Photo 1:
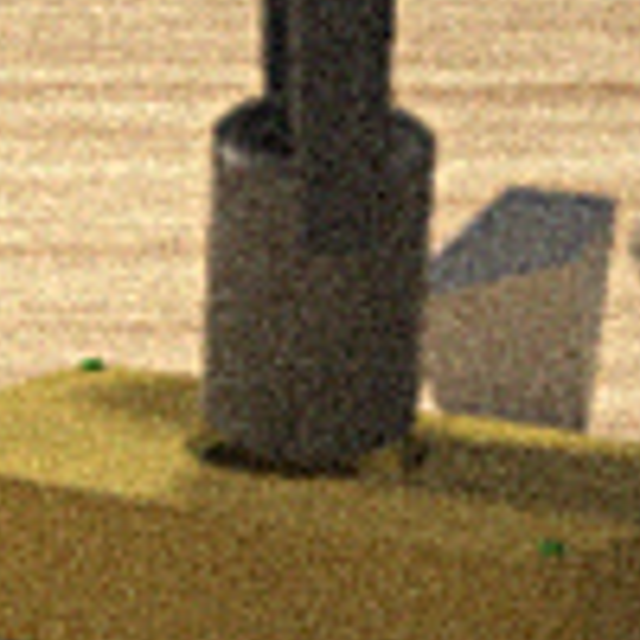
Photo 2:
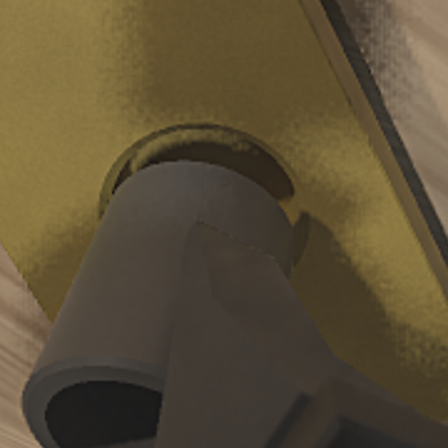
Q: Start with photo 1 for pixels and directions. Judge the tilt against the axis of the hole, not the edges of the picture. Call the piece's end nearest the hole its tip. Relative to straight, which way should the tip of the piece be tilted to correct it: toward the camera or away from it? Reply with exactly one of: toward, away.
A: toward
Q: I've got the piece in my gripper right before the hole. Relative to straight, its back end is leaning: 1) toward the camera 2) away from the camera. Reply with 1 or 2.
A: 1
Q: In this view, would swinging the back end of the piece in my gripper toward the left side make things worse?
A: No
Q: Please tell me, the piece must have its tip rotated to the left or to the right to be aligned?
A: To the right.
